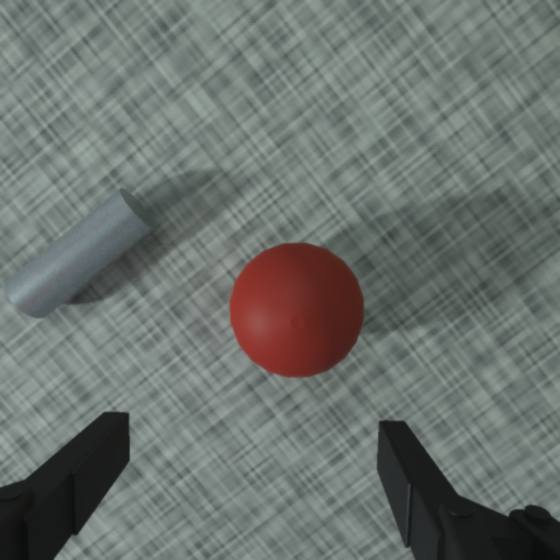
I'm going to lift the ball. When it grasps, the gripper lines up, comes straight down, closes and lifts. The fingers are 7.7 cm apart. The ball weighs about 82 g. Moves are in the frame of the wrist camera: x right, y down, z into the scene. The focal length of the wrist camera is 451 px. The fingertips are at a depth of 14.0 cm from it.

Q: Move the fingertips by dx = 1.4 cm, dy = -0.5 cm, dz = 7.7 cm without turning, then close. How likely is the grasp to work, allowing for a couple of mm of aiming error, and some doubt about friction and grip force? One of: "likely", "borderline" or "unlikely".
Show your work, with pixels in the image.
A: Open fingertips: (212, 370) and (372, 374)
Their height above the table: 3.4 cm
Way in: clear.
The fingers overlap it by 2.0 cm from their tips.
They meet a corner or a slope.
That's too steep for friction to hold.
Answer: unlikely
